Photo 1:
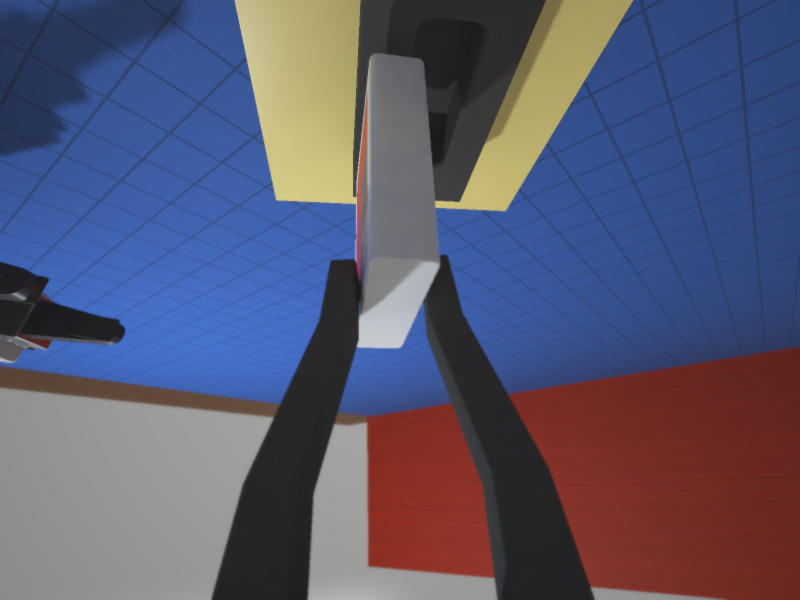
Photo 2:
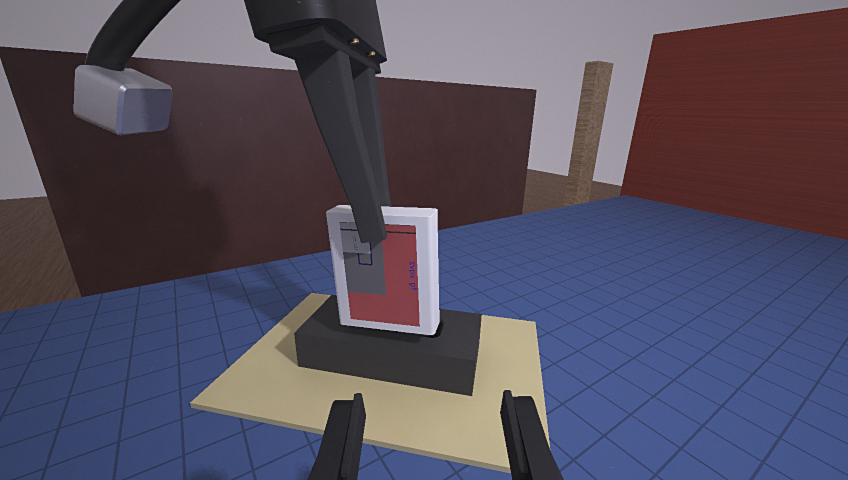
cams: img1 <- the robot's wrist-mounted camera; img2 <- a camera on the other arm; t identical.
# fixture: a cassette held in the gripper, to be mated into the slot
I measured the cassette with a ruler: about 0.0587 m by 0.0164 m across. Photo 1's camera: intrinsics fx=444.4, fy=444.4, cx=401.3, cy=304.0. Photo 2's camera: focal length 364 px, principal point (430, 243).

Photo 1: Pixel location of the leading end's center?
(385, 132)
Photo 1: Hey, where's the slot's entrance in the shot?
(433, 106)
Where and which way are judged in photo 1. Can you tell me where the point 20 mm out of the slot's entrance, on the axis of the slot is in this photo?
(437, 150)
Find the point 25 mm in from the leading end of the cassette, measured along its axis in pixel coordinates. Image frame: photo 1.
(386, 188)
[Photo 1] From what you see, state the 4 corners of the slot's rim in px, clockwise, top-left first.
(419, 18), (489, 25), (443, 167), (393, 164)
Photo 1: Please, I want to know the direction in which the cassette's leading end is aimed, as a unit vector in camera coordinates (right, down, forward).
[-0.03, -0.90, 0.43]
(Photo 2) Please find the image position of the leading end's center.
(389, 322)
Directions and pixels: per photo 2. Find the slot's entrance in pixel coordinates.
(393, 321)
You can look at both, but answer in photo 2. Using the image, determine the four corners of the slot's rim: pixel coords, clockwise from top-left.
(354, 307), (444, 319), (438, 337), (341, 324)
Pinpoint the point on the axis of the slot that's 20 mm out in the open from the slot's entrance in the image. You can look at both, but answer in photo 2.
(393, 294)
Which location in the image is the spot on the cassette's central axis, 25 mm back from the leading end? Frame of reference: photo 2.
(387, 285)
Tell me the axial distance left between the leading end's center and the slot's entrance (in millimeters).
11 mm
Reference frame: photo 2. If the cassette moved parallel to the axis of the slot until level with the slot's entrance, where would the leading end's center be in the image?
(389, 337)
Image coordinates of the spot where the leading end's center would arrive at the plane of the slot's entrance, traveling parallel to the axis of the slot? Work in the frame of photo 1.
(384, 109)
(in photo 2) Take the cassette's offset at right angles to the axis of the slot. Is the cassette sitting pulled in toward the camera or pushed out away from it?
Pulled in toward the camera, 17 mm.
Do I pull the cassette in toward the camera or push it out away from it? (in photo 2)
Push it out away from the camera, 17 mm.
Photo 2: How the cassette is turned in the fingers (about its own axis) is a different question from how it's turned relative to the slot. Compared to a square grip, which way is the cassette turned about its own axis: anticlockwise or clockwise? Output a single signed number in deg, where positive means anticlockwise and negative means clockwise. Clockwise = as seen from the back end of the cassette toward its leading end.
-10
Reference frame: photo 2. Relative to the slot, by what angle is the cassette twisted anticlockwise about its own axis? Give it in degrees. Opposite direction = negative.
-2
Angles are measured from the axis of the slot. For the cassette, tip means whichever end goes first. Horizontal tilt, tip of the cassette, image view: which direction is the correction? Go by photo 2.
Left
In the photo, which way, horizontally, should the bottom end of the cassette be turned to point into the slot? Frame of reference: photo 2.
Left
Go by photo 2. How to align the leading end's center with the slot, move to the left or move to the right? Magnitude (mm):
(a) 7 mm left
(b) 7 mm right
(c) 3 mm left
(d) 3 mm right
d
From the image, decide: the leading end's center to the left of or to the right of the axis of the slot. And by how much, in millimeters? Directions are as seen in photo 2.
left, 3 mm
